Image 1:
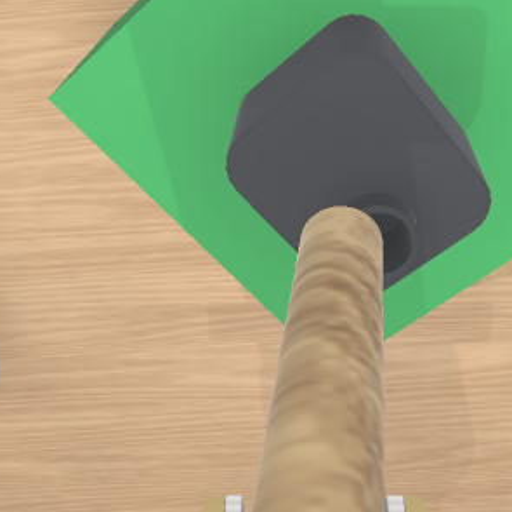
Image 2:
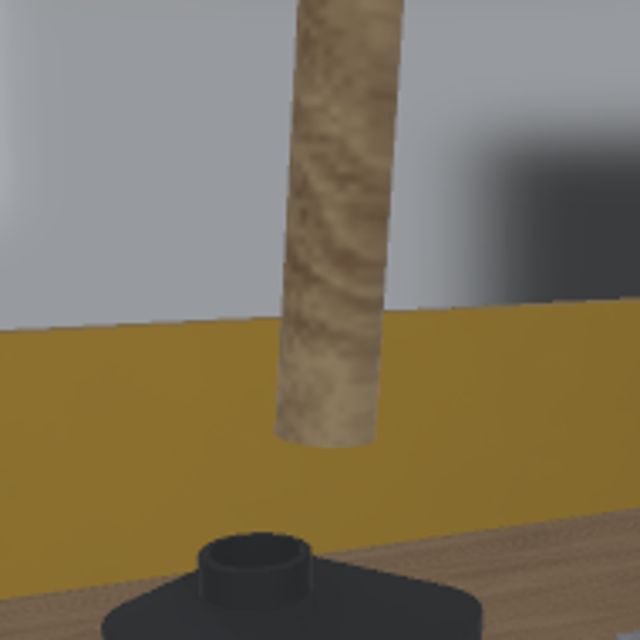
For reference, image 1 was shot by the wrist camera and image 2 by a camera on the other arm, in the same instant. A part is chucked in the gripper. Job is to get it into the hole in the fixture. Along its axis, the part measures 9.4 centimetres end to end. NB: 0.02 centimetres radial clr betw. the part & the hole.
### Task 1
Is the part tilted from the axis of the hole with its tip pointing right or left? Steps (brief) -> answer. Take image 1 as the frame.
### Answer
Tip at [341, 243]
50 mm back along its center line: [329, 380]
If it were straight, that would be at [348, 387]
The difference has a component of 17.6 px left
At about 5.75 px/mm, that's 17.6 / 5.75 = 3.1 mm
Its tail end leans asin(3.1 / 50) = 4° that way, so its tip points right
=> Right
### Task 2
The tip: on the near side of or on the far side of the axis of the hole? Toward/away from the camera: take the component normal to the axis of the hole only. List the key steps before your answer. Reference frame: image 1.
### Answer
Image 1: tip at [341, 243], hole at [377, 244]
Image 2: tip at [325, 434], hole at [255, 550]
Let g be the gap along the axis, d the offset away from image 1's camera, and s the offset to the right in image 1
s ≈ -8.8 mm
In image 1 it looks -1.4 mm out along the axis: 0.5 g + 0.86 d + 0.04 s = -1.4
In image 2 it looks 20.6 mm out along the axis: 0.94 g + 0.32 d - 0.1 s = 20.6
Solving: g = 26.7 mm, d = -16.7 mm
=> Near side
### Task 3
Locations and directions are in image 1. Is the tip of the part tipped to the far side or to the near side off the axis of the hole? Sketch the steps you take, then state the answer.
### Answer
If it were straight, the part would be seen about 30° from end-on
It's seen about 28° from end-on
Its tail end leans 30 - 28 = 2° to the near side, so its tip points to the far side
=> Far side
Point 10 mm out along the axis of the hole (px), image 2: [254, 502]
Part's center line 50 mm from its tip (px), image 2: [341, 164]
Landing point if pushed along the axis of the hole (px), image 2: [326, 571]
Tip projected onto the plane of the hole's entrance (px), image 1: [338, 192]
